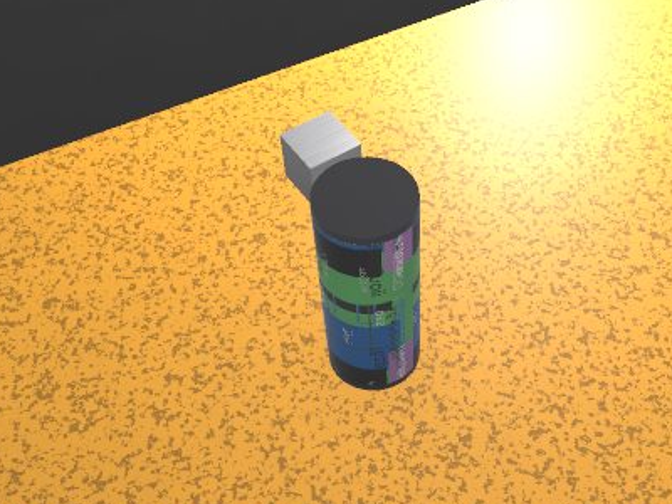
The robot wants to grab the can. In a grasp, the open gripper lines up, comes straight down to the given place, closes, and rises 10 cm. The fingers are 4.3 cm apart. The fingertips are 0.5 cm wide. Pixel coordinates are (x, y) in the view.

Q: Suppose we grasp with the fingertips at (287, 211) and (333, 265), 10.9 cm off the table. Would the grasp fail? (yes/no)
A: yes
